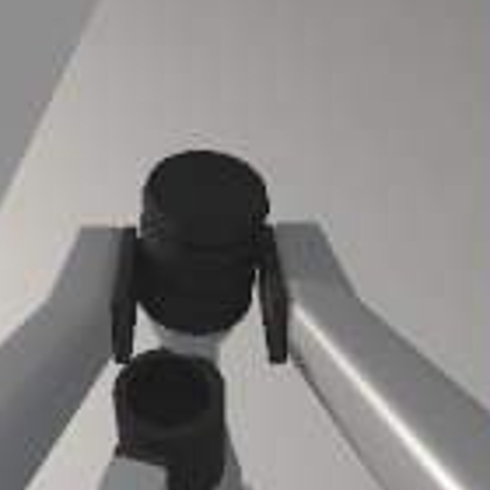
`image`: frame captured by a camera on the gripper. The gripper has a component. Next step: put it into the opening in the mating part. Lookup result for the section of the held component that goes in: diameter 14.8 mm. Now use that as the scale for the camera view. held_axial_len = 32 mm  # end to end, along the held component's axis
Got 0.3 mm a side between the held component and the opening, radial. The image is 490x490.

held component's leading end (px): [188, 331]
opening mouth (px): [169, 390]
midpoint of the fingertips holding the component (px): [197, 253]
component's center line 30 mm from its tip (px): [205, 199]
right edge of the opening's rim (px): [213, 389]
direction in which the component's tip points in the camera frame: [-0.04, 0.74, 0.67]
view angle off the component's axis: 41°
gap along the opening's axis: 9.7 mm
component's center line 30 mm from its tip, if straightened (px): [184, 199]
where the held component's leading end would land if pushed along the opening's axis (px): [189, 366]
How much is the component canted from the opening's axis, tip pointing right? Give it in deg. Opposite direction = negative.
-6
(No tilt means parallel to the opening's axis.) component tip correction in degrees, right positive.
6
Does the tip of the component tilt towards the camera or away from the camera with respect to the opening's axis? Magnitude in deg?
0°
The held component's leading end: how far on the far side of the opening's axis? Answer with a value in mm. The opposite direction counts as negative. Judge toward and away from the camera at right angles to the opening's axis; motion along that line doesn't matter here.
+5.1
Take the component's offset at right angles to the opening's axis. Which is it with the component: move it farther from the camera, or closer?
Move it closer to the camera, 5.1 mm.
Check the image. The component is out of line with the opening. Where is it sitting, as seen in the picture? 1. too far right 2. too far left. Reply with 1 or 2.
1
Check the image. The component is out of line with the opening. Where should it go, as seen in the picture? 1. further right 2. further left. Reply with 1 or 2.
2
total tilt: 6°
